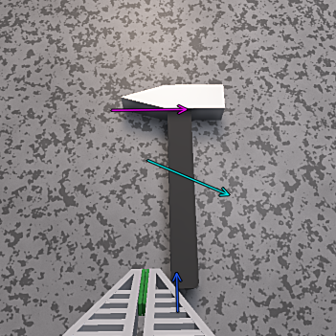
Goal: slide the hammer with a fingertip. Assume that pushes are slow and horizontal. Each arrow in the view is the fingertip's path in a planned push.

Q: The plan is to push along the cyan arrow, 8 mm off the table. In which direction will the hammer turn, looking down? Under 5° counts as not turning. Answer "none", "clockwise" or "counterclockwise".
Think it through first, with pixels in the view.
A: The push goes from [147, 160] to [228, 194].
In the view, it goes mostly right.
The center of mass is at [182, 111].
The push's line passes below the center of mass.
Pushing right, below the center of mass, turns it counterclockwise.
Answer: counterclockwise
